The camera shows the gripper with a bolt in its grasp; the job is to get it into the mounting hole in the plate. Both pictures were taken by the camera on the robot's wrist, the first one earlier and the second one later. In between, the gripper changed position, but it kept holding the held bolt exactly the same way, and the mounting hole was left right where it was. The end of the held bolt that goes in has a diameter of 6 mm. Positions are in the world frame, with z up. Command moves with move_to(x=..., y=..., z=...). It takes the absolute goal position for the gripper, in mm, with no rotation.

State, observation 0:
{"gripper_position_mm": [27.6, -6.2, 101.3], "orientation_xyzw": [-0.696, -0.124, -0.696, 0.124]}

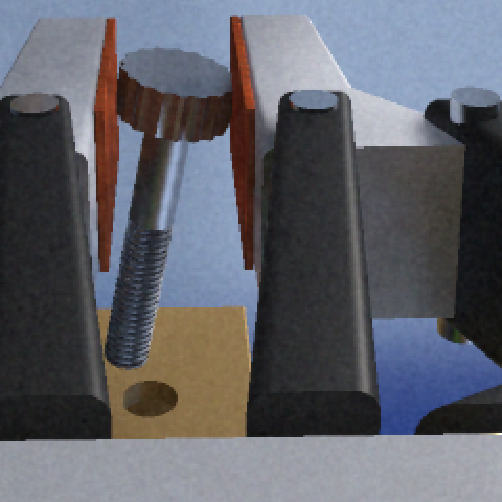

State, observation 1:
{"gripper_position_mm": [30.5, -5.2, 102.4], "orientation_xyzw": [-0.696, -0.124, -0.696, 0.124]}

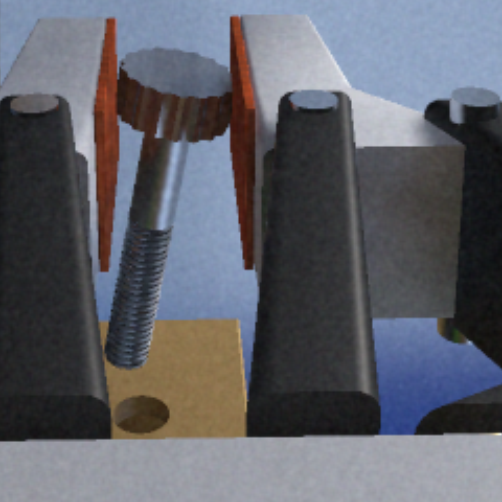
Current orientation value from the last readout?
[-0.696, -0.124, -0.696, 0.124]
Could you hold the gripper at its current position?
move_to(x=30.5, y=-5.2, z=102.4)
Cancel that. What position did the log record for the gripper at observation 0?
[27.6, -6.2, 101.3]
